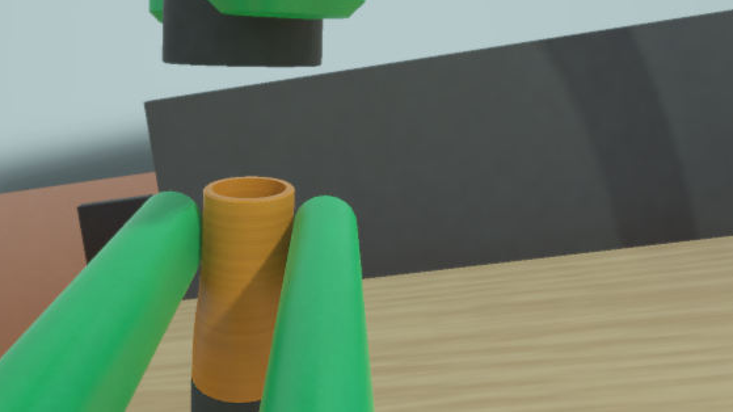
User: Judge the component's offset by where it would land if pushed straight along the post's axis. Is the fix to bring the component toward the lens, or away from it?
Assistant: Away from the lens, 29 mm.

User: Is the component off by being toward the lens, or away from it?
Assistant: Toward the lens, 29 mm.

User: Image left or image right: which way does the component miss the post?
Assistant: Image left

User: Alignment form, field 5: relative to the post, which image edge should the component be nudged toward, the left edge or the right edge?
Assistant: Right edge
